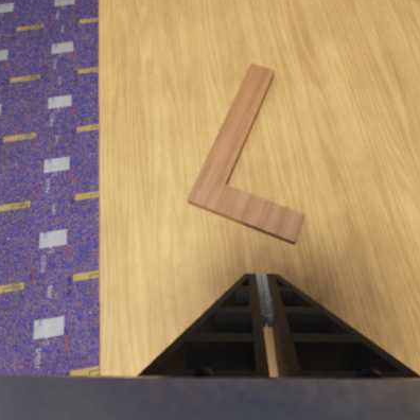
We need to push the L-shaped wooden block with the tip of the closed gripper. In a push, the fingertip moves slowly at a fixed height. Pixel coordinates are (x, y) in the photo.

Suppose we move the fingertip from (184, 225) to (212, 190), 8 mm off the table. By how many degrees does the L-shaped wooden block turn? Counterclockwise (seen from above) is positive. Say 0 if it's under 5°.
0
